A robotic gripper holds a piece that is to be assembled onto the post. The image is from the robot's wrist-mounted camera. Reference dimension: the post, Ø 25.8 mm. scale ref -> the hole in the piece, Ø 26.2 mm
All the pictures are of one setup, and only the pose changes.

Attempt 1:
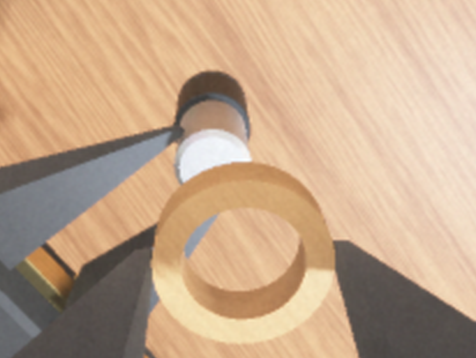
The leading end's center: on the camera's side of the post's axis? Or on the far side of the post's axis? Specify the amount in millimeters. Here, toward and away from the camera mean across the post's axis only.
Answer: 10 mm to the camera's side
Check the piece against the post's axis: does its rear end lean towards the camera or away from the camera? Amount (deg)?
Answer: 0°
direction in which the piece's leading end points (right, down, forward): [-0.05, -0.25, 0.97]

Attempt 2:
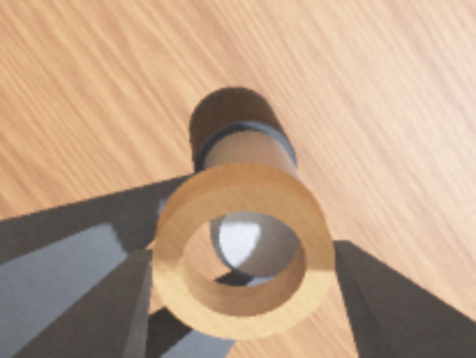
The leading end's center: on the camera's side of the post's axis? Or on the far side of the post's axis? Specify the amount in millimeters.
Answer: 3 mm to the camera's side
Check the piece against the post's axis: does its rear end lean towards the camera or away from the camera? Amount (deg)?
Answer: 3° away
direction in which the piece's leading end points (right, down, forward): [-0.03, -0.32, 0.95]

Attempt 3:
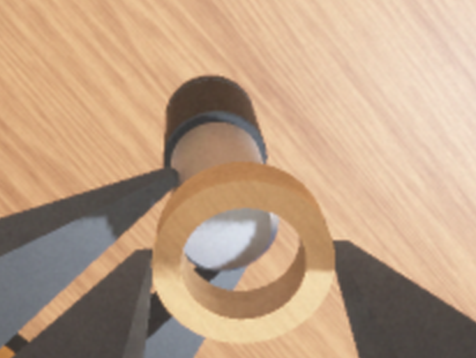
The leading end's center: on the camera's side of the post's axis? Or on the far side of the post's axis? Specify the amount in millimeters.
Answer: 1 mm to the far side
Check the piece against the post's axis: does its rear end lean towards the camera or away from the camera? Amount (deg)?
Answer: 3° towards
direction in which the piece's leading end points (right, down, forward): [-0.04, -0.25, 0.97]

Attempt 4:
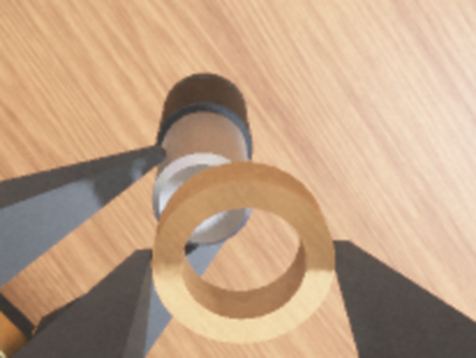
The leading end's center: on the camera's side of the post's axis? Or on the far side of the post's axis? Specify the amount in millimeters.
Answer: 1 mm to the far side
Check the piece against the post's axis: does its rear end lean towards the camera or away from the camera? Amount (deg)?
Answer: 0°
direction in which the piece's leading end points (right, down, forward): [-0.04, -0.25, 0.97]

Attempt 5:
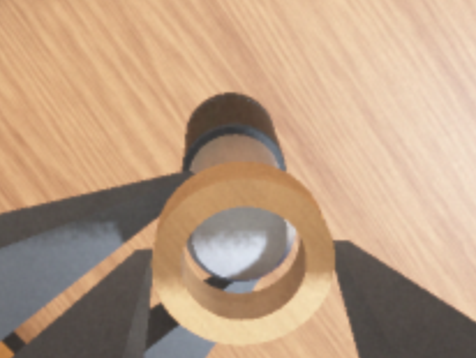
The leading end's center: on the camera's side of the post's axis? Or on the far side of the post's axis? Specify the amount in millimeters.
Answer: 0 mm
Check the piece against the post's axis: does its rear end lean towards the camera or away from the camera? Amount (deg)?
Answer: 0°
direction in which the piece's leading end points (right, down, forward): [-0.04, -0.22, 0.98]

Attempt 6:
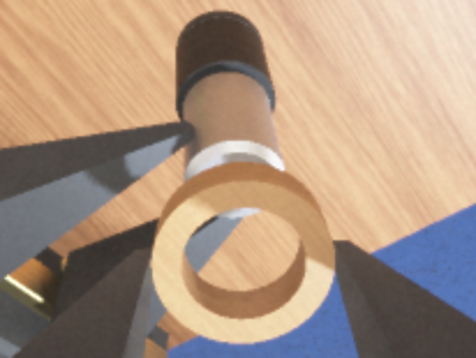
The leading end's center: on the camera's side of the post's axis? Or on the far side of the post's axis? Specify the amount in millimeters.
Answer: 0 mm
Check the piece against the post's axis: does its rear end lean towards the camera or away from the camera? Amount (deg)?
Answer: 17° towards
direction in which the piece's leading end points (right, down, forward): [-0.04, -0.25, 0.97]

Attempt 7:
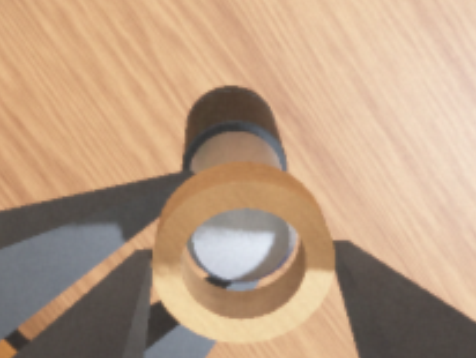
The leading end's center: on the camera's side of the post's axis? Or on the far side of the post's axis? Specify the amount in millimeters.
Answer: 0 mm
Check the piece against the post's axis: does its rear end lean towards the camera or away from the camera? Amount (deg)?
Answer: 0°
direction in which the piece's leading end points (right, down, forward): [-0.04, -0.25, 0.97]

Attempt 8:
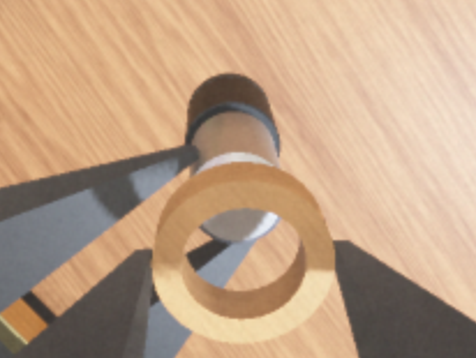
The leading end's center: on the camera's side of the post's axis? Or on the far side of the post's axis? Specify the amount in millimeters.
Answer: 0 mm
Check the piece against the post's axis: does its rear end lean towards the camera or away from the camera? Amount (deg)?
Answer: 0°
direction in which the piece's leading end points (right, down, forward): [-0.04, -0.25, 0.97]
